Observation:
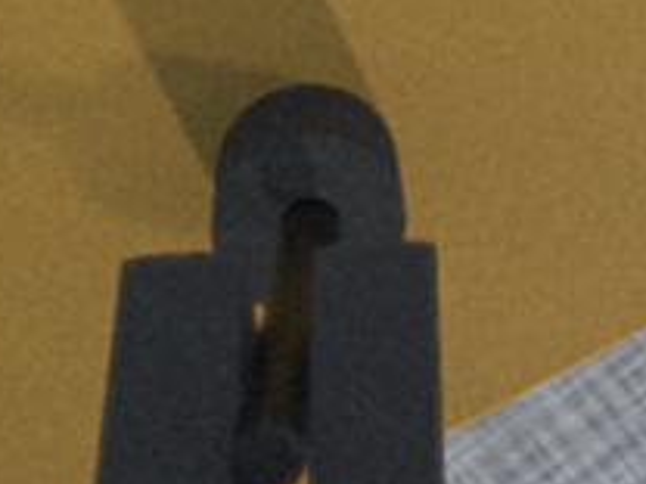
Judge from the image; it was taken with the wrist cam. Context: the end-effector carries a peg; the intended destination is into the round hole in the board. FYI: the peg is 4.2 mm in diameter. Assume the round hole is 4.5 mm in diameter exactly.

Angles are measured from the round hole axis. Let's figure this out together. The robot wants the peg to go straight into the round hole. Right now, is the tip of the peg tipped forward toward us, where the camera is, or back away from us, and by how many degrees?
Back away from us, 7.2 degrees.
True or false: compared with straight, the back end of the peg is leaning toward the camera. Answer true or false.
true
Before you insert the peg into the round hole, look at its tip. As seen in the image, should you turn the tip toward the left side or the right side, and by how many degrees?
The left side, 4.0 degrees
